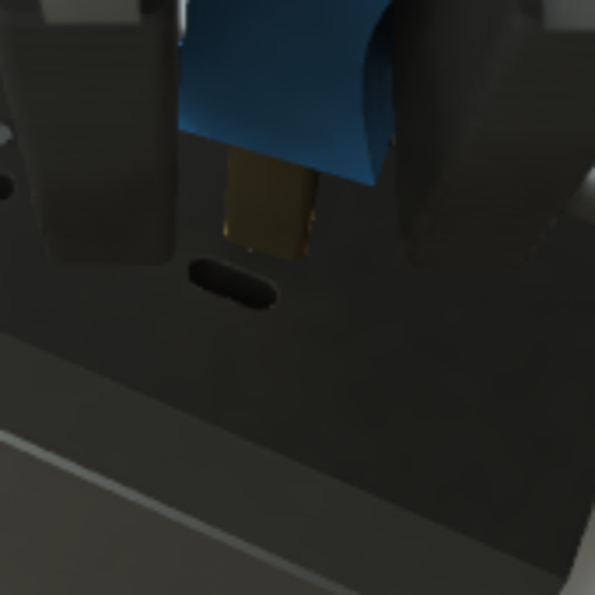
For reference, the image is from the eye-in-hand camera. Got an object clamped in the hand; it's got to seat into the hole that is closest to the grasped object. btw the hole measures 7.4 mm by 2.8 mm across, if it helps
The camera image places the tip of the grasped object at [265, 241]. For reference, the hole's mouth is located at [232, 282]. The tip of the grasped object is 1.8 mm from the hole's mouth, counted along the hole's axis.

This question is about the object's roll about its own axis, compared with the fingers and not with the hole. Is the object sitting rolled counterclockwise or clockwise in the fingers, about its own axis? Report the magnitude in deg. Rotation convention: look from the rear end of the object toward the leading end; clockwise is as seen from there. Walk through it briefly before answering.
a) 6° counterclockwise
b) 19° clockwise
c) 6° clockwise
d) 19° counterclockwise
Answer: Across its leading end, its midline runs from [225, 229] to [306, 254]
Square in the fingers, that would run from [223, 241] to [308, 242]
So it's rolled about 19° clockwise
Final answer: b
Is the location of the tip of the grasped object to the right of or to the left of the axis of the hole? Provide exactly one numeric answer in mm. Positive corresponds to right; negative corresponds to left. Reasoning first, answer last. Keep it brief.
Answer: Leading end at [265, 241], hole at [232, 282]
Gap along the axis ≈ 1.8 mm
Pushed straight in, it lands at [264, 254]
Its miss has a component of 29.6 px right
Scale that way ≈ 12.7 px/mm
Offset = 29.6 / 12.7 = 2.3 mm
Final answer: +2.3
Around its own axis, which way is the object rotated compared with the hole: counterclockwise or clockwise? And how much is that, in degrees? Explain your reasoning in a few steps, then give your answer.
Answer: Across its leading end, its midline runs from [225, 229] to [306, 254]
Matched to the hole, that would run from [227, 226] to [305, 257]
So it's rolled about 6° counterclockwise
Final answer: 6° counterclockwise
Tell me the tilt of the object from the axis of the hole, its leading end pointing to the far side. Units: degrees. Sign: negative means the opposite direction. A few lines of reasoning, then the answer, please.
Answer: Leading end at [265, 241]
20 mm back along its center line: [282, 77]
If it were straight, that would be at [282, 77]
The difference has a component of 0.0 px to the near side
At about 11.62 px/mm, that's 0.0 / 11.62 = 0.0 mm
Its rear end leans asin(0.0 / 20) = 0° that way
Final answer: 0
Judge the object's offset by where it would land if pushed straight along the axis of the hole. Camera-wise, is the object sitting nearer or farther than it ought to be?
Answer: farther
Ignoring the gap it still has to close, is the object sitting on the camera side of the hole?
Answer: No
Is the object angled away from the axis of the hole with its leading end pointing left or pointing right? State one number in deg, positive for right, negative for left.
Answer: 0
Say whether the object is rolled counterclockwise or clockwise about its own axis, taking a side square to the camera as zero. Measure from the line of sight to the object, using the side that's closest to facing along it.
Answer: clockwise
